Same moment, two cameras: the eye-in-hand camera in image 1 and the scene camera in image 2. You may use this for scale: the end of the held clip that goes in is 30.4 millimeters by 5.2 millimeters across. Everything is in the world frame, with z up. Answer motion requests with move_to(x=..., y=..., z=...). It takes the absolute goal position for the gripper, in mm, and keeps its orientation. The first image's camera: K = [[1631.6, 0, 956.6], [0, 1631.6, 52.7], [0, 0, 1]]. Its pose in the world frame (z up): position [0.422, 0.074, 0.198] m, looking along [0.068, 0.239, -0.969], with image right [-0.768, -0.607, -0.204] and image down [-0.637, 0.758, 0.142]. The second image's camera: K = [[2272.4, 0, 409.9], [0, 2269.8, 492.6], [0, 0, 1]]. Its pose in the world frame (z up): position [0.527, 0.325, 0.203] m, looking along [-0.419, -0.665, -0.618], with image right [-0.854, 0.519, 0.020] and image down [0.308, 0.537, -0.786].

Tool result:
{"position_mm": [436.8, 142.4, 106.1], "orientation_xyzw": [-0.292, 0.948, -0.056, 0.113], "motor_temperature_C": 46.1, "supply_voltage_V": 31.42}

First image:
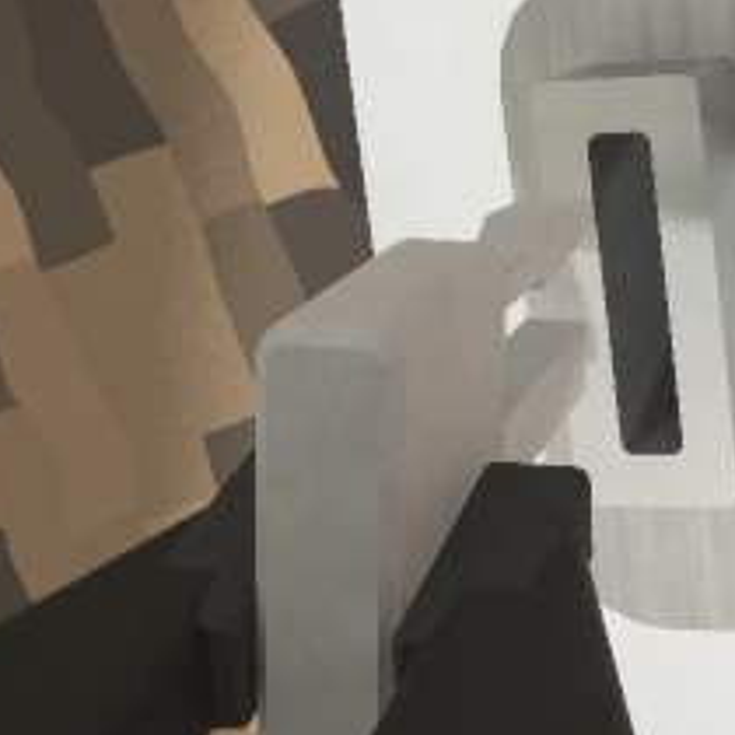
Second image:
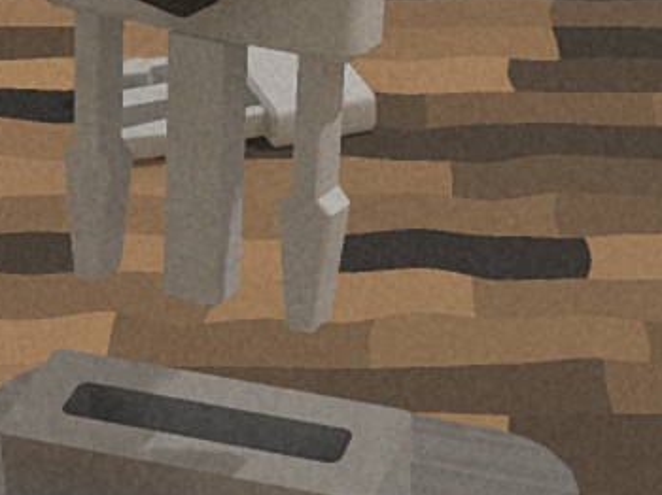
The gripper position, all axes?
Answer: [436.8, 142.4, 106.1]
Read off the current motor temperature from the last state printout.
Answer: 46.1 C
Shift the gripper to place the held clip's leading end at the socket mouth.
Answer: move_to(x=436.7, y=142.2, z=89.8)
